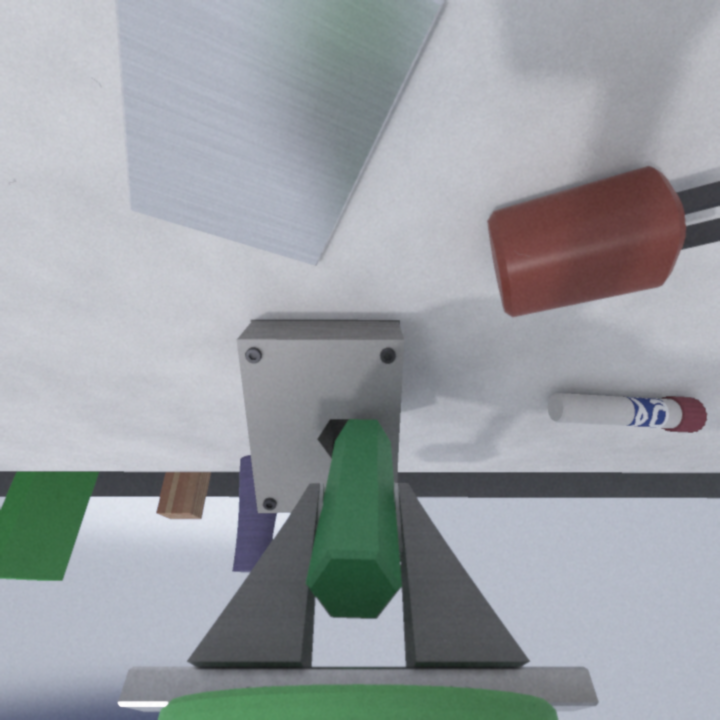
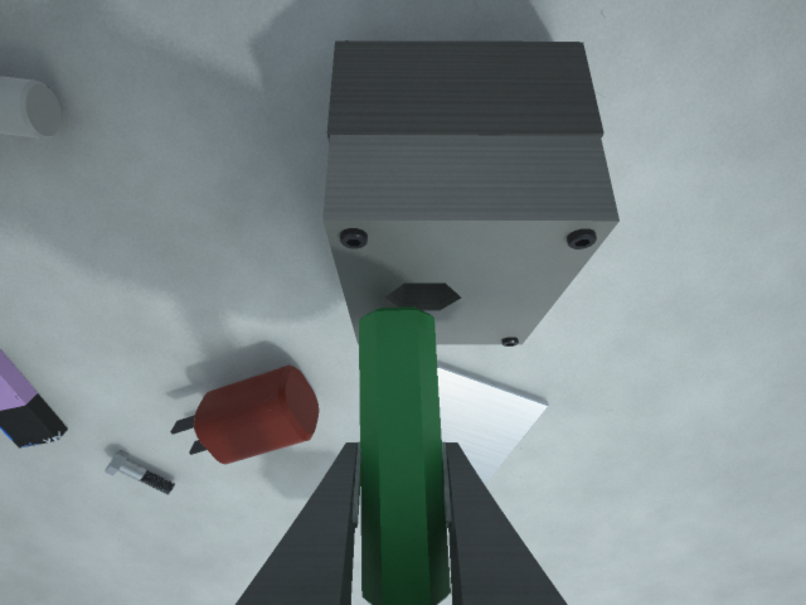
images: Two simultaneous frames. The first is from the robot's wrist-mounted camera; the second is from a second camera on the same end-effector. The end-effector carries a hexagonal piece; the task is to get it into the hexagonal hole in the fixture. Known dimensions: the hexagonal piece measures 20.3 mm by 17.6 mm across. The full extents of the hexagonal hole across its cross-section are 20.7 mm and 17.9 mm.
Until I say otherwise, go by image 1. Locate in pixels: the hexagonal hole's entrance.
(344, 439)

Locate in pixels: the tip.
(363, 440)

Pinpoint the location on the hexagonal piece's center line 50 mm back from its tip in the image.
(356, 532)

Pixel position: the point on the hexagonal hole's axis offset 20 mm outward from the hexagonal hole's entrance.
(342, 473)

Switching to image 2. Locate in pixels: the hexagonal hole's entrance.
(423, 297)

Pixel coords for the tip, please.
(396, 314)

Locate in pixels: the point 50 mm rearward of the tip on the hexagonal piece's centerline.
(403, 518)

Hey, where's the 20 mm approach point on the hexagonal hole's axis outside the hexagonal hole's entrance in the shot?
(424, 370)

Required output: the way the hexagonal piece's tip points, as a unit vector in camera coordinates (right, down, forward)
[-0.04, -0.96, 0.28]

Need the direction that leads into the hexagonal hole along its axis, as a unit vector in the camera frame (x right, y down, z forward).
[0.00, -0.92, 0.40]

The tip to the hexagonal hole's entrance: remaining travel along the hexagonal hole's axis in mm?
4.0 mm

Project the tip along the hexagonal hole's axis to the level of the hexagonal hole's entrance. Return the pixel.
(396, 301)

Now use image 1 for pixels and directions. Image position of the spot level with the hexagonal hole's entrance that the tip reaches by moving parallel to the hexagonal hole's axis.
(363, 433)

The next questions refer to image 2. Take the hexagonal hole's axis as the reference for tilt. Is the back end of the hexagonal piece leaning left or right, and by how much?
Right, 2°

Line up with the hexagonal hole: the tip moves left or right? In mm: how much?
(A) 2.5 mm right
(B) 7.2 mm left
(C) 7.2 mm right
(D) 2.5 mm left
C

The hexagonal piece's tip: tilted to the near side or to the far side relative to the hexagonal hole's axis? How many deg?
near side, 7°

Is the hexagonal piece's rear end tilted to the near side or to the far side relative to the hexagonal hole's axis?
far side

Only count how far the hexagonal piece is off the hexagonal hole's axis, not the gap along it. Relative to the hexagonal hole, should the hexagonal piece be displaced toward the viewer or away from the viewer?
Toward the viewer

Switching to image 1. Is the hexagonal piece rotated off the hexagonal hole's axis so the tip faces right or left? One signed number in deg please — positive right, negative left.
2

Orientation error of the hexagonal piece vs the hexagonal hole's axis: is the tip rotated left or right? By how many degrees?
right, 2°
